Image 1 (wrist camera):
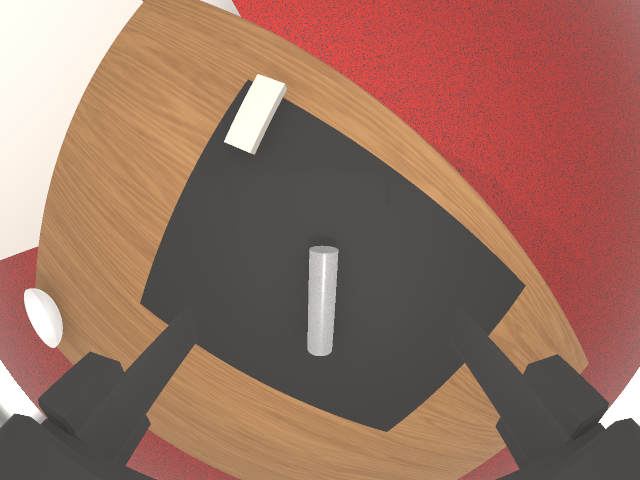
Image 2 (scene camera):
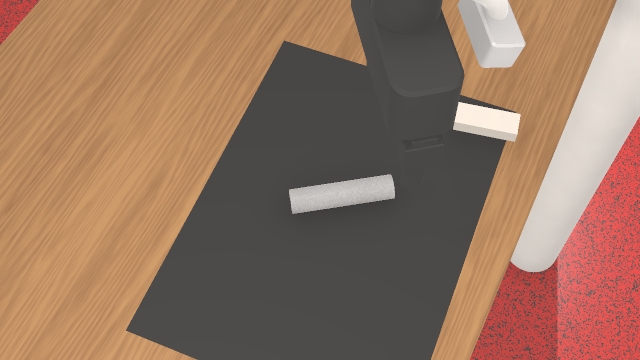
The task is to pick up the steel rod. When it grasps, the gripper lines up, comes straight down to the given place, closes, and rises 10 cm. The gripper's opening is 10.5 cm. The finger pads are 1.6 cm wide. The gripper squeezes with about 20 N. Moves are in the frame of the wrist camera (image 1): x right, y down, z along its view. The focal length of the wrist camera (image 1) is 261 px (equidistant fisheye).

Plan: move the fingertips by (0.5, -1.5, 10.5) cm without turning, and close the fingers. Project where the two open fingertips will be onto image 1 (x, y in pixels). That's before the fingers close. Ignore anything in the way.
(260, 265) and (394, 265)

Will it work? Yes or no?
Yes
